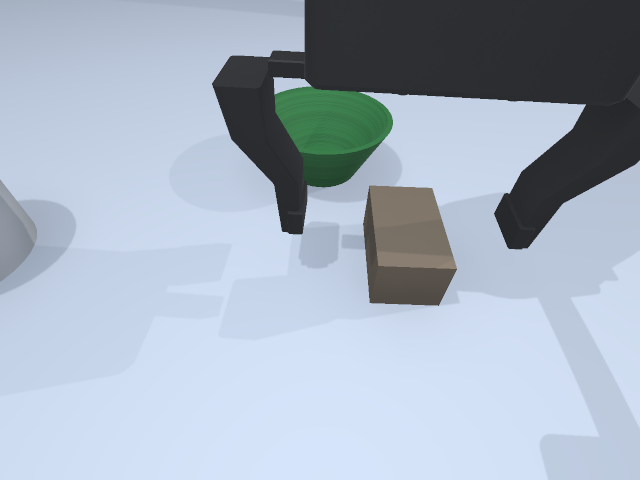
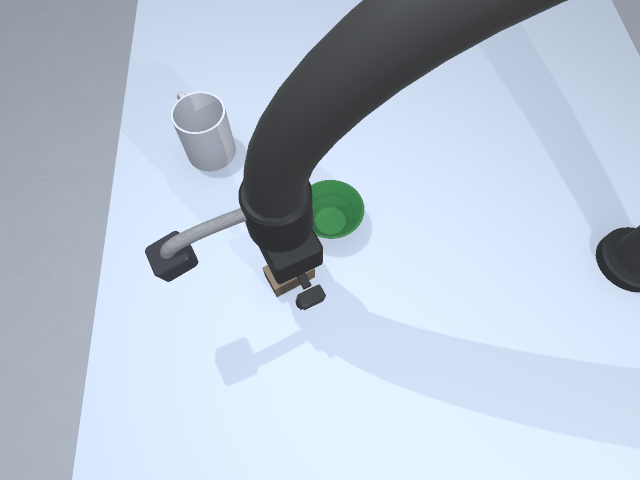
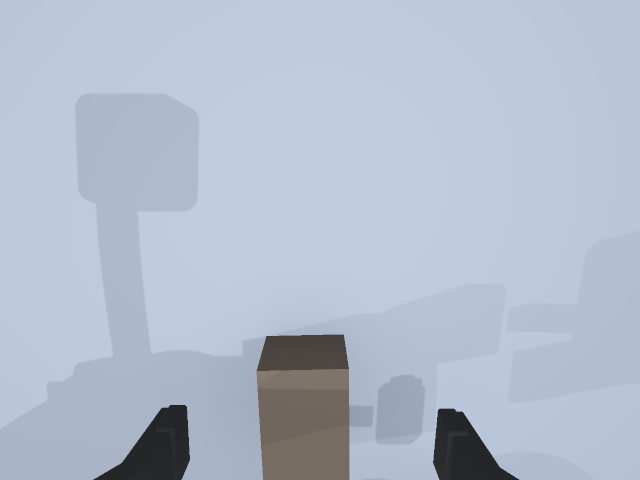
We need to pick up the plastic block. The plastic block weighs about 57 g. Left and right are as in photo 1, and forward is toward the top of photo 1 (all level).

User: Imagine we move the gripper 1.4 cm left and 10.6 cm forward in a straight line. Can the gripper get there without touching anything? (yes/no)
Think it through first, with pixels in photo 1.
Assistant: Path of the gripper's tip: (401, 223) to (358, 121)
Height above the table: 2.9 cm to 2.9 cm
After 3.1 cm, a finger hits the bowl at (300, 151).
Answer: no
